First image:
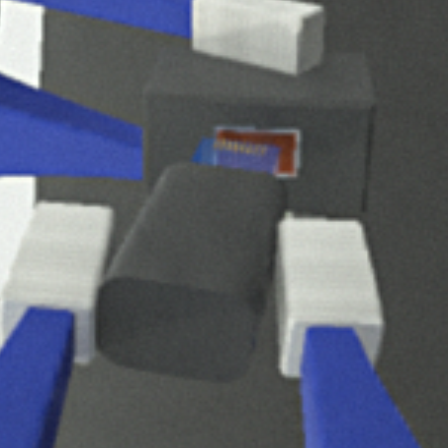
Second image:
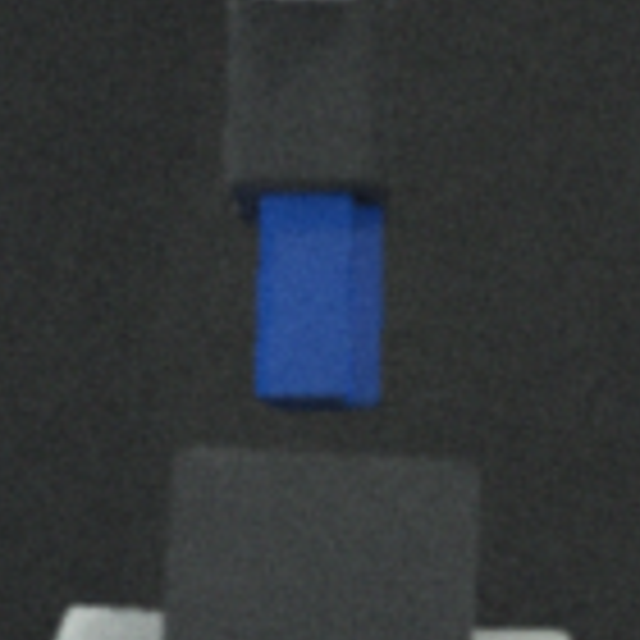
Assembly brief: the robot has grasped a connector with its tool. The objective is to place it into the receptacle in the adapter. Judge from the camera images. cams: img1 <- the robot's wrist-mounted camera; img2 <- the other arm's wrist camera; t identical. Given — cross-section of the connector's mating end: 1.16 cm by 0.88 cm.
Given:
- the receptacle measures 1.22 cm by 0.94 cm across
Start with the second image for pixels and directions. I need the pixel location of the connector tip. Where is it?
[305, 405]

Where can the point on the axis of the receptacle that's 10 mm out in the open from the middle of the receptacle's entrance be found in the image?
[321, 356]

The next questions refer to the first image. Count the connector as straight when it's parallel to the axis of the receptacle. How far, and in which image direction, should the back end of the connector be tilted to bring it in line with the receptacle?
6° to the right

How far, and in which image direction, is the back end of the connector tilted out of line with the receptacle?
6° to the left

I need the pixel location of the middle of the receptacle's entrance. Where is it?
[256, 152]

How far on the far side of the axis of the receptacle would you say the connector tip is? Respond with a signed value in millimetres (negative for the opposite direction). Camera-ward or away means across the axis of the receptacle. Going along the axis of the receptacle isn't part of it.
-0.8

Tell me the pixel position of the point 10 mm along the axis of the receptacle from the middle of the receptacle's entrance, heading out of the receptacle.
[253, 180]

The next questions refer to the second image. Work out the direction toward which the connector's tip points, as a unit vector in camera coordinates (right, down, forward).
[-0.04, 0.98, -0.19]

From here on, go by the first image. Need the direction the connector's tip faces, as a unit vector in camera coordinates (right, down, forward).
[0.23, -0.22, 0.95]

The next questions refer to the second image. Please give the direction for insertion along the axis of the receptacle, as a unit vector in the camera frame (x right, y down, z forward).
[-0.07, 0.96, -0.28]

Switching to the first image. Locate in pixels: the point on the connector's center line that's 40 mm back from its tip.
[185, 301]

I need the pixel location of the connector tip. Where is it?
[240, 161]

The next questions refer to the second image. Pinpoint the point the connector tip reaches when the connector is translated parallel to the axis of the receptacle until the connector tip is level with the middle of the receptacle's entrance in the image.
[301, 480]

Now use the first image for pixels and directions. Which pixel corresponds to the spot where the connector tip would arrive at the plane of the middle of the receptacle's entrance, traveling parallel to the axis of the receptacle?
[242, 146]

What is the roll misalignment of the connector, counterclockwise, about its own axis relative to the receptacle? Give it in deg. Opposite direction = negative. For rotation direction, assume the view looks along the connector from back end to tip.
-2

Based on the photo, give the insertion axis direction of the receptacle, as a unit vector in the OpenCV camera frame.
[0.13, -0.25, 0.96]

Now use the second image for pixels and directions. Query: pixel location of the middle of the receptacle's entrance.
[314, 484]

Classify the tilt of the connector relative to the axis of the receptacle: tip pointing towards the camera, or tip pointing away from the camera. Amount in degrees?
Away, 6°

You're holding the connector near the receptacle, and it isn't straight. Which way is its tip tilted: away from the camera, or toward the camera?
away
